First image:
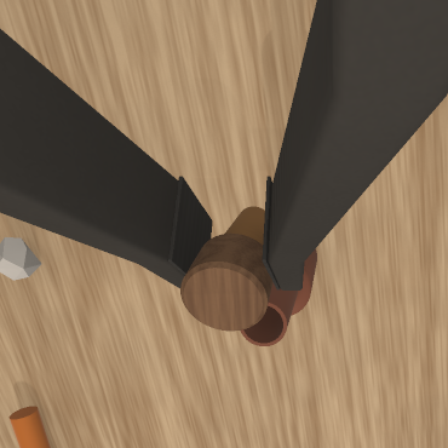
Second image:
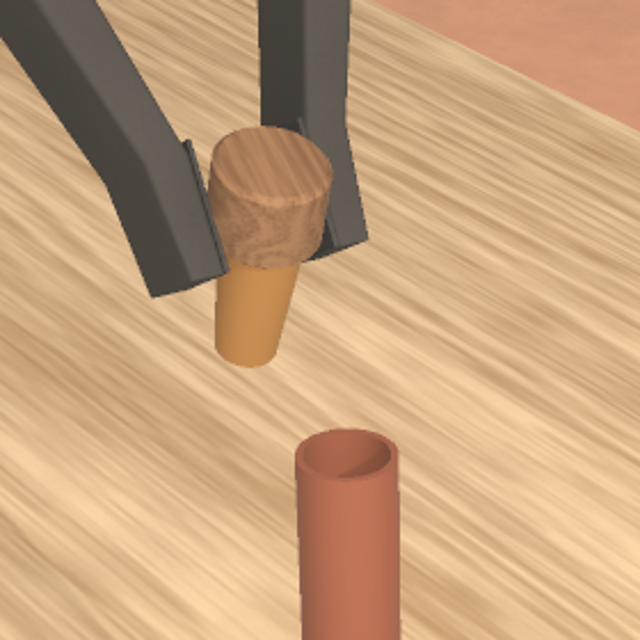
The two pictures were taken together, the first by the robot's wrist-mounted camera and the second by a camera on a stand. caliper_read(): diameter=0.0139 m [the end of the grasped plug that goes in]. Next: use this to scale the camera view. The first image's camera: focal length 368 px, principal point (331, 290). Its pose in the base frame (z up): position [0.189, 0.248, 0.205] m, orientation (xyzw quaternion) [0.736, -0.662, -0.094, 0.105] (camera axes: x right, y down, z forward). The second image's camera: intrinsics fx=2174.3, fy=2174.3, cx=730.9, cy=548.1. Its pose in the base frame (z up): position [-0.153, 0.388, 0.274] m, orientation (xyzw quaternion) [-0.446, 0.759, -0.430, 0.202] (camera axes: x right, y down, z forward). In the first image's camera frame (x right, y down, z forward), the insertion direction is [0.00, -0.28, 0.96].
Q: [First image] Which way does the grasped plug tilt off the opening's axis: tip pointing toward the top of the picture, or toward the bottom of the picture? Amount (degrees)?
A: Up, 19°
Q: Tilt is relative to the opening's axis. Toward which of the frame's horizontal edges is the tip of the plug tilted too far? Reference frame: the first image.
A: Toward the top edge
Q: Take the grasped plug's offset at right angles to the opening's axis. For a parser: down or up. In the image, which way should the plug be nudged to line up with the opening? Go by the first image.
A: down
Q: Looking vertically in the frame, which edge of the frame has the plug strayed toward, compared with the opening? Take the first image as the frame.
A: The top edge
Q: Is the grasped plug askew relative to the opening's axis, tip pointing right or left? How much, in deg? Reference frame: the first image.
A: 0°
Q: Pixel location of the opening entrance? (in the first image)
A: (262, 324)
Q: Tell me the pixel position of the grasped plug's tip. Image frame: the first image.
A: (255, 222)
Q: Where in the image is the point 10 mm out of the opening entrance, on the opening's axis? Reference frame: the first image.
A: (257, 335)
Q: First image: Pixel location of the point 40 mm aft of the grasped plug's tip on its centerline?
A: (225, 295)
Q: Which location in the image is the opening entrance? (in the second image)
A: (347, 454)
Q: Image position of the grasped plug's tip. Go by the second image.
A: (245, 345)
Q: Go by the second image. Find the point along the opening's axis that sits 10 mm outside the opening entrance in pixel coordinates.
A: (345, 402)
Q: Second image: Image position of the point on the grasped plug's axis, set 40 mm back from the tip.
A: (271, 172)
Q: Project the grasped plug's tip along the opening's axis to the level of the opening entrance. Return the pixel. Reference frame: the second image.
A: (246, 363)
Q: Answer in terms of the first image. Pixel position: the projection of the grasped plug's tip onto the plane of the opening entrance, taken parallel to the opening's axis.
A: (257, 221)
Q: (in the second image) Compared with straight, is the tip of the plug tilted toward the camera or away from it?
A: The tip is tilted 17° away from the camera.
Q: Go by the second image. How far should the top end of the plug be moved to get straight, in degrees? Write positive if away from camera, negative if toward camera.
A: +17°
